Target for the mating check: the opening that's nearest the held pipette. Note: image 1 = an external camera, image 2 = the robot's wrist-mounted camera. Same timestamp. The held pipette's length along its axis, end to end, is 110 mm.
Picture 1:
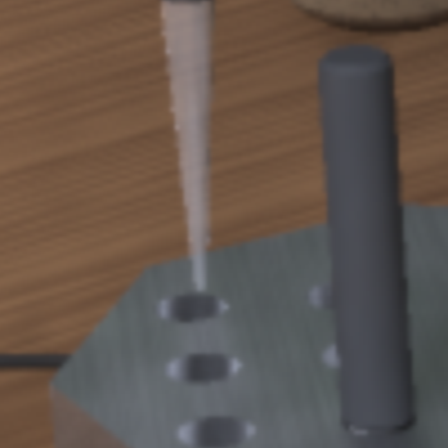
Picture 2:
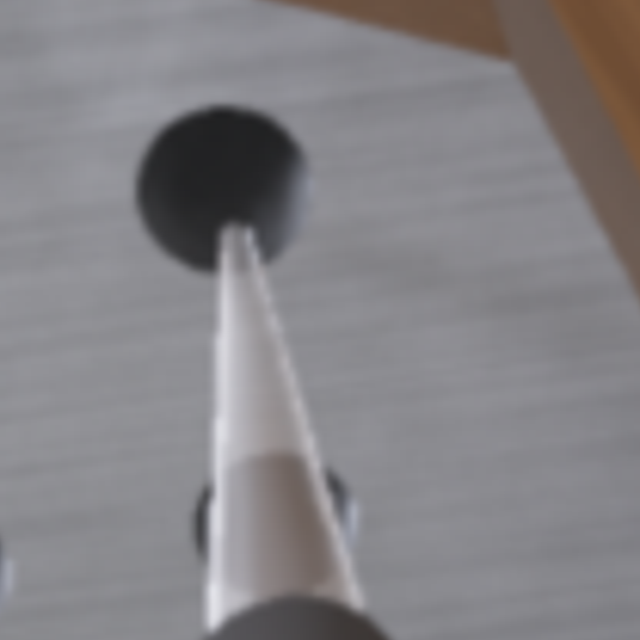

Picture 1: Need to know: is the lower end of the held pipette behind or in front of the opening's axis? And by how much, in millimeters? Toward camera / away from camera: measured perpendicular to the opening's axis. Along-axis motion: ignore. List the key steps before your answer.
Picture 1: leading end at (200, 289), opening at (190, 307)
Picture 2: leading end at (237, 237), opening at (224, 191)
Let g be the gap along the axis, d the offset away from picture 1's camera, and s the offset to the right in picture 1
s ≈ 1.9 mm
In picture 1 it looks 2.9 mm out along the axis: 0.92 g + 0.39 d = 2.9
In picture 2 it looks 0.5 mm across the axis (right is positive): 1.0 d + 0.01 s = 0.5
Solving: g = 2.9 mm, d = 0.5 mm
Answer: behind, 0.5 mm
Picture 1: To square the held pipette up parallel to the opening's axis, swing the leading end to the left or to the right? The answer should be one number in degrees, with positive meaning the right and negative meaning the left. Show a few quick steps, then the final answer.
Leading end at (200, 289)
30 mm back along its center line: (192, 116)
If it were straight, that would be at (186, 117)
The difference has a component of 6.0 px to the right
At about 6.24 px/mm, that's 6.0 / 6.24 = 1.0 mm
Its rear end leans asin(1.0 / 30) = 2° that way, so its leading end points to the left
Answer: +2
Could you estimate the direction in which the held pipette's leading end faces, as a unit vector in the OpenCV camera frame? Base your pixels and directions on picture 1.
[0.08, 0.96, 0.28]
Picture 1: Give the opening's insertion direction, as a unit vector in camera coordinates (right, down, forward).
[0.11, 0.95, 0.29]
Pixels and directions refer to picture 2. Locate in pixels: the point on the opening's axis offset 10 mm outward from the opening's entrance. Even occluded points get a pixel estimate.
(230, 256)
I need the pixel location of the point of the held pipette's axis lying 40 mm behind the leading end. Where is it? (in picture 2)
(279, 565)
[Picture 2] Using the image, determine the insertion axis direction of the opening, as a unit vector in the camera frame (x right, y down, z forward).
[-0.08, -0.63, 0.77]
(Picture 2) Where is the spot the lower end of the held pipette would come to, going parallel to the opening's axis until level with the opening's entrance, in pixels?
(235, 218)
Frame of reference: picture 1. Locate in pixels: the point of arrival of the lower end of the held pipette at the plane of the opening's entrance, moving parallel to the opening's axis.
(201, 305)
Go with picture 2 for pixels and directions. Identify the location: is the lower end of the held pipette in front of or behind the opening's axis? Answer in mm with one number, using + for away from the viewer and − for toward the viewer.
+1.8
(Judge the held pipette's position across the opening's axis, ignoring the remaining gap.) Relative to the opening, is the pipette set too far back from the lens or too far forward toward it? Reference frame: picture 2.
Too far back from the lens, 1.8 mm.
